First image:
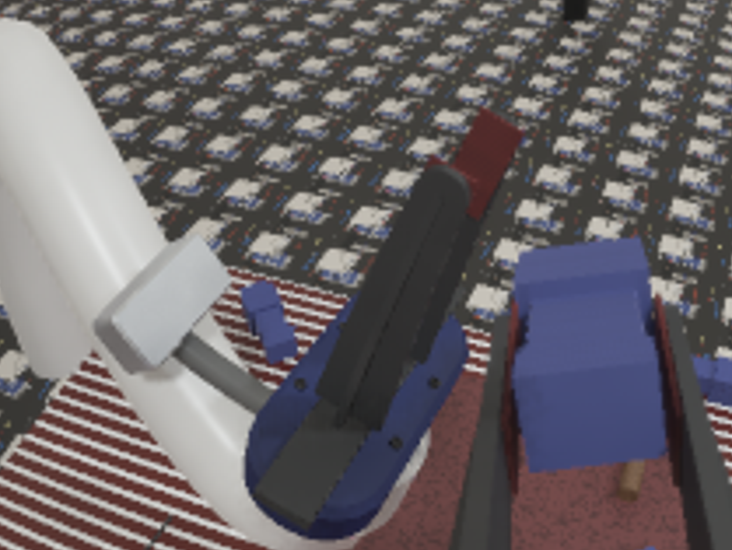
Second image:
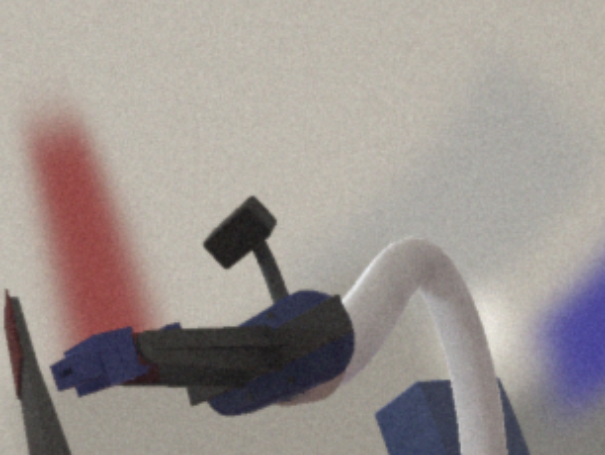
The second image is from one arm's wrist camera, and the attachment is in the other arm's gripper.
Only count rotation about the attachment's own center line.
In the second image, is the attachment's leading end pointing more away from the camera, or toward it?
Toward

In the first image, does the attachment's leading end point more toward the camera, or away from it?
Away

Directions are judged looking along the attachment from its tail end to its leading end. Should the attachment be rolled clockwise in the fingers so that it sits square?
Yes

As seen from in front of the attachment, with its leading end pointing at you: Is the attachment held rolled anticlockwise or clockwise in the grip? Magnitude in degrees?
Clockwise, 4.5°
